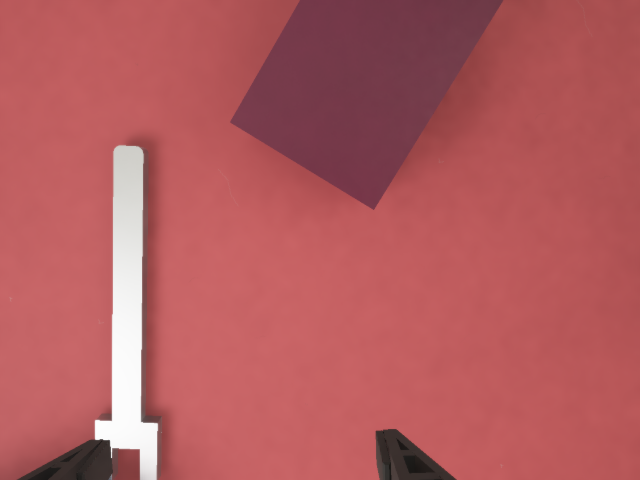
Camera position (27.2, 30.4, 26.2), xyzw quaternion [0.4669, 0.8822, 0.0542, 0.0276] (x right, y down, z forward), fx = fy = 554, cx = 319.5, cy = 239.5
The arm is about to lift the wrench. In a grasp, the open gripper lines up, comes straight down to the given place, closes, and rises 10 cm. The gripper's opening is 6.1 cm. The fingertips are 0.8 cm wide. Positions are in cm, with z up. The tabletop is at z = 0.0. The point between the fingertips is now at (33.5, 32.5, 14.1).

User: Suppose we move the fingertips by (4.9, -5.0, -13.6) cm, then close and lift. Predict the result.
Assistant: It's held firmly, and lifts cleanly.

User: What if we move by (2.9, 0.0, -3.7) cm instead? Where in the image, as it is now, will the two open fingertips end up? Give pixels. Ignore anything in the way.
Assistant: (107, 468) and (308, 461)

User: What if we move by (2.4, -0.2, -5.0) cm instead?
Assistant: (125, 431) and (313, 424)

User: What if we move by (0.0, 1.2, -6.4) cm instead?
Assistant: (208, 380) and (384, 374)
